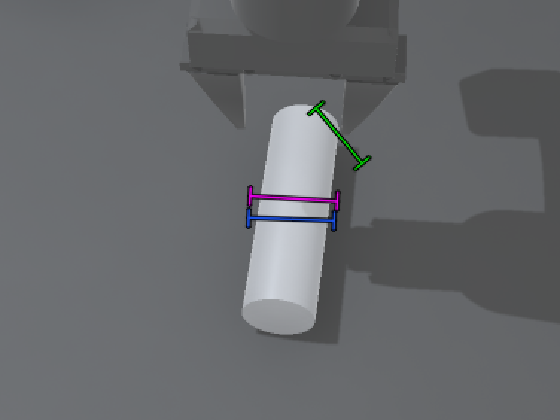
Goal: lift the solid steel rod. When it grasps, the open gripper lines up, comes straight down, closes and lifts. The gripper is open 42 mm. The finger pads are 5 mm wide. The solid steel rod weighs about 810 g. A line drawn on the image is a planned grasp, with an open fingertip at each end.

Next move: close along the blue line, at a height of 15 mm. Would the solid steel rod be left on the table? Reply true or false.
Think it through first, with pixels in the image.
Open fingertips: (248, 217) and (334, 220)
Way in: clear.
The fingers overlap it by 19 mm from their tips.
Width at the pads: 34 mm
Once gripped, the pads press on it about 5° from head-on.
Weight: about 810 g
Center of mass: (292, 216), 1 mm horizontally from the middle of where it's gripped
The pads can hold that.
Answer: false
